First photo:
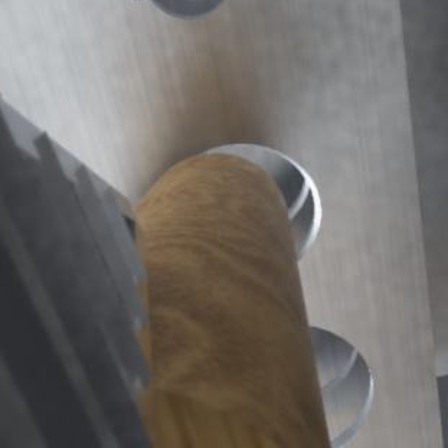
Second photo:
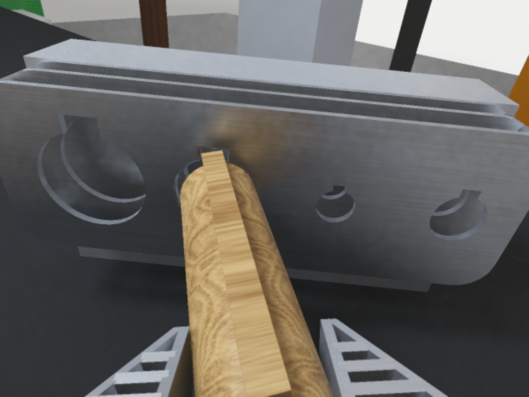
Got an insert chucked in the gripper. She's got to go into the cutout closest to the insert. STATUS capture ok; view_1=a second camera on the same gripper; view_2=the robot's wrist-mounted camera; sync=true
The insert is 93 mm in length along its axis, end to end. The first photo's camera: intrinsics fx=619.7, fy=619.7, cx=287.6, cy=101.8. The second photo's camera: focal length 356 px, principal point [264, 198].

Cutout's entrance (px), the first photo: [240, 217]
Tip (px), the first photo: [216, 225]
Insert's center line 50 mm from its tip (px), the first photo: [188, 327]
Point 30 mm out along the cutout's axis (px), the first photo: [243, 306]
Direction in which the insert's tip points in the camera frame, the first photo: [-0.04, -0.06, 1.00]
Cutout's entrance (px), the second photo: [213, 194]
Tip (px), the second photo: [218, 194]
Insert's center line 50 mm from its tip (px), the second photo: [238, 286]
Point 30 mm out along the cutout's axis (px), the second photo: [198, 238]
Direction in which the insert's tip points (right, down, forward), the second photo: [-0.23, -0.57, 0.79]
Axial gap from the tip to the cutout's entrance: 6.9 mm
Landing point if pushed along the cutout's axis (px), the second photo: [220, 186]
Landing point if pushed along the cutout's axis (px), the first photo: [216, 208]
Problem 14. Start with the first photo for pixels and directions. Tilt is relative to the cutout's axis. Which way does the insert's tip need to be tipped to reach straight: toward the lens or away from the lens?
Toward the lens, by 16.7°.
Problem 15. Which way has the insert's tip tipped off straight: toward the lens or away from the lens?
Away from the lens, by 16.7°.
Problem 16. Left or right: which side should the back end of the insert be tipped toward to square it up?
Right
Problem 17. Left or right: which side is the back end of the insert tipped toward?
Left
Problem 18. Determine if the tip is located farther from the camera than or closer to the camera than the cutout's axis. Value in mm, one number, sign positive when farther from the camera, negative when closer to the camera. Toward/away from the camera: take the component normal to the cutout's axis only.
-2.2
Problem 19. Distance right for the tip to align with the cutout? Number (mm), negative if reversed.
+5.3
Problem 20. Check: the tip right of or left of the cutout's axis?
Left
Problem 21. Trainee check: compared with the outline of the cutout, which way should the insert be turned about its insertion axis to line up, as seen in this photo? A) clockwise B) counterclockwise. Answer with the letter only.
A
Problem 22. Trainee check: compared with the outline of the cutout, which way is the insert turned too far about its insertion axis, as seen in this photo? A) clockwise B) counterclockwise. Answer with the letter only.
B
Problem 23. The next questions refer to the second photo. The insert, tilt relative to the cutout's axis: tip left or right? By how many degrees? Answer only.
Left, 16.5 degrees
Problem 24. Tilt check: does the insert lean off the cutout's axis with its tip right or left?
Left
